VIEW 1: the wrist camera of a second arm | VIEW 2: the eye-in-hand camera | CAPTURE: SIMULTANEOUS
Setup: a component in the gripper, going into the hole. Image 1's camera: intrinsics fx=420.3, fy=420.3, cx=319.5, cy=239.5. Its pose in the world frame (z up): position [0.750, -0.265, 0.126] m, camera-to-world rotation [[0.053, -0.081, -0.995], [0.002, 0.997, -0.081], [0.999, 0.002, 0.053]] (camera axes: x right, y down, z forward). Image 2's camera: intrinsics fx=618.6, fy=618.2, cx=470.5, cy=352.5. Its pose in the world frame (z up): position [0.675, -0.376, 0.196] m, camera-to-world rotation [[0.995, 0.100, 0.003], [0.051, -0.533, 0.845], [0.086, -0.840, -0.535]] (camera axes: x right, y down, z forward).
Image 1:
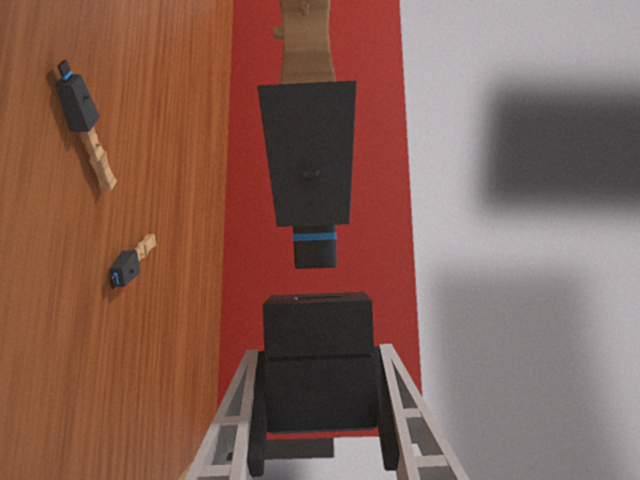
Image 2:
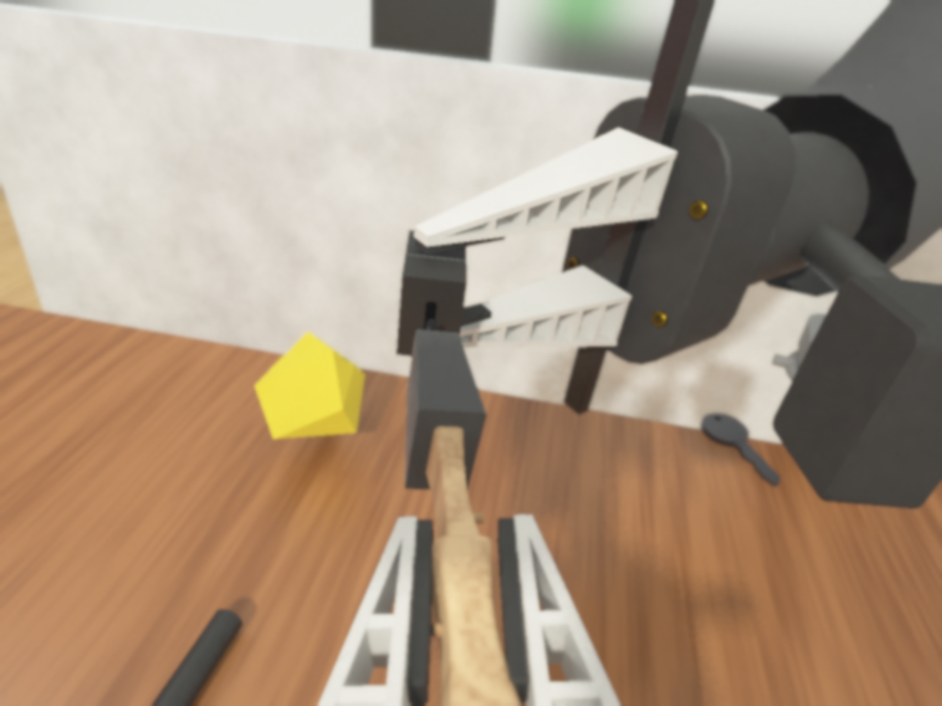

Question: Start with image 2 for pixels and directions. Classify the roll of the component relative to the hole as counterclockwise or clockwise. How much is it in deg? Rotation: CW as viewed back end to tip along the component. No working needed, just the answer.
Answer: Clockwise, 3 deg
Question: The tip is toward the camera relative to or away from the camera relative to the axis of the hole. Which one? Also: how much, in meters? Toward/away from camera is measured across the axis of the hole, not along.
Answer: 0.0000 m
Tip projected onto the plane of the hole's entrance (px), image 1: (317, 297)
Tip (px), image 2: (429, 335)
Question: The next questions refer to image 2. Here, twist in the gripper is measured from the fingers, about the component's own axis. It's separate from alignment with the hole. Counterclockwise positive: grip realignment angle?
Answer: +11°
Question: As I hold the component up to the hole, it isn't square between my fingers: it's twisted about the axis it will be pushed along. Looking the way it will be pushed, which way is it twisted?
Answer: Clockwise
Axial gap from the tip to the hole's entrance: 0.0059 m
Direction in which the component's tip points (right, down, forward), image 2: [-0.12, -0.58, 0.80]
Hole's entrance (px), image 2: (430, 320)
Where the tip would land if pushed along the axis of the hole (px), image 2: (430, 320)
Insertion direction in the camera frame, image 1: [0.04, 1.00, -0.01]
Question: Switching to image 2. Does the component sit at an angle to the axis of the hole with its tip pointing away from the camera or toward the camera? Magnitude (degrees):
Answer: 0 deg
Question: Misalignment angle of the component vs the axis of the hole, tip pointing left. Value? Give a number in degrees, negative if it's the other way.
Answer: 6
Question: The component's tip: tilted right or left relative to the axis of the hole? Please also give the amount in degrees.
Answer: Left, 6 deg
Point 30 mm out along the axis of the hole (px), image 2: (424, 410)
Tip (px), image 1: (315, 267)
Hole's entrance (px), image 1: (317, 297)
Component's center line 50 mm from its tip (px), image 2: (454, 532)
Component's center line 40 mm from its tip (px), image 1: (307, 58)
